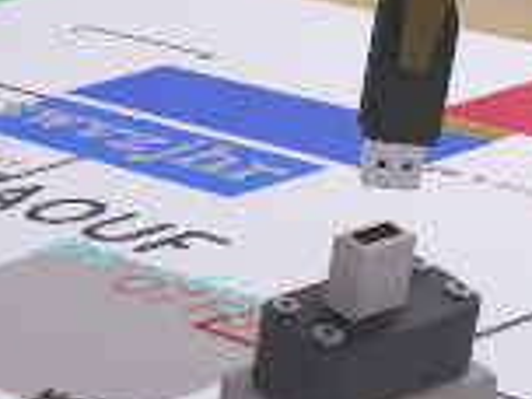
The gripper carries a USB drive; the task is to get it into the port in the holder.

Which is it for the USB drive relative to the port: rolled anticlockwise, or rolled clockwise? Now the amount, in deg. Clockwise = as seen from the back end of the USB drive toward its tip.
Can't tell exactly from this view: probably between 57.0° clockwise and 29.0° clockwise. I'd look again from closer, or from another side.

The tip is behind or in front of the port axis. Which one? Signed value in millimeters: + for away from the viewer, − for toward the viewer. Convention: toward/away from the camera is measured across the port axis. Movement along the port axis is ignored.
+0.7

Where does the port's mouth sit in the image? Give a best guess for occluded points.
[376, 233]

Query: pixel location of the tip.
[388, 184]

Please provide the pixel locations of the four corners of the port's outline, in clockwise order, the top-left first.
[347, 235], [387, 222], [404, 232], [364, 245]

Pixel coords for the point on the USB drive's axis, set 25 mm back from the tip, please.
[407, 77]

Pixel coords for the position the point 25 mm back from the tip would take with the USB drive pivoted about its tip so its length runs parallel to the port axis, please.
[407, 77]

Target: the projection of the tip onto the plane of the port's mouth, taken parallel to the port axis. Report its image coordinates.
[379, 233]

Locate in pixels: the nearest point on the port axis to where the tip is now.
[384, 185]
